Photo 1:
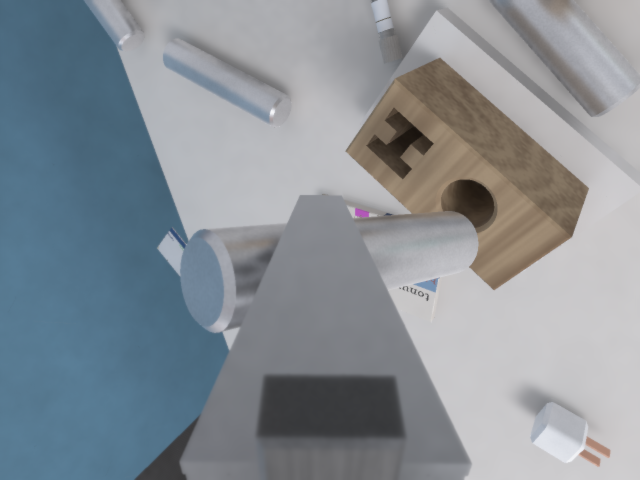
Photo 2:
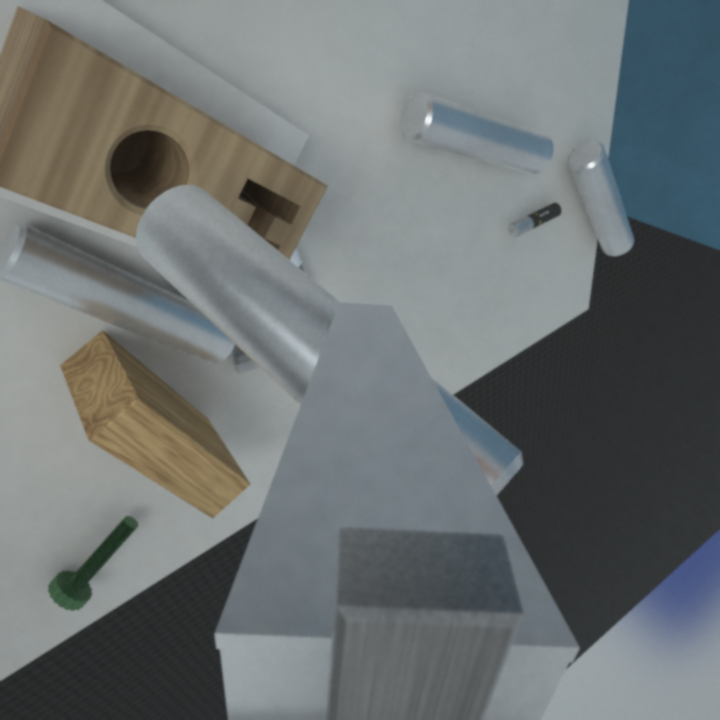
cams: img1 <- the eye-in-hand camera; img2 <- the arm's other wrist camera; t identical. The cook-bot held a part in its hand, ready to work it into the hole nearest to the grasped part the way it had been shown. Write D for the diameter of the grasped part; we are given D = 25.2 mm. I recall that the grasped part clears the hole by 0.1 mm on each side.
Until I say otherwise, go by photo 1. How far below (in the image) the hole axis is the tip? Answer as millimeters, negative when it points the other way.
-2.9
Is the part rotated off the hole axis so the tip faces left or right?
right
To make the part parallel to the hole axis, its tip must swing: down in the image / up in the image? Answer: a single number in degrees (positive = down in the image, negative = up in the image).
-17
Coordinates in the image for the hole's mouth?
[465, 206]
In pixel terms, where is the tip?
[451, 241]
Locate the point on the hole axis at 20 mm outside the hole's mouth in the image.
[450, 224]
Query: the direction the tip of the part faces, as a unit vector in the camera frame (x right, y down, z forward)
[0.73, -0.08, 0.67]
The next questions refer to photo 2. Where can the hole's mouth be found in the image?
[153, 172]
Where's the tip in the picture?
[172, 222]
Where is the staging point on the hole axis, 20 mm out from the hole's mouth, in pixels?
[172, 190]
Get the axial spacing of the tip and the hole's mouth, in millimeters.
38.5 mm
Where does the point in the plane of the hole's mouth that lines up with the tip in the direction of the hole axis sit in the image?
[134, 183]
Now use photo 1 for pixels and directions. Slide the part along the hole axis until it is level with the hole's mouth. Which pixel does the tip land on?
[480, 204]
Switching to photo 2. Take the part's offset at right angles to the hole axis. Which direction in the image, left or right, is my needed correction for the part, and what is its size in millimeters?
Right, 6.6 mm
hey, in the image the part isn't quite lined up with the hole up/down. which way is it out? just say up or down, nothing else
down
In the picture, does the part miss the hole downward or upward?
It misses downward in the picture.
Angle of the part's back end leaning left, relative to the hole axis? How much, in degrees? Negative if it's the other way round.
-15
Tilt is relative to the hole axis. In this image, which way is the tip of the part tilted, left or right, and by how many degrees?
Left, 15 degrees
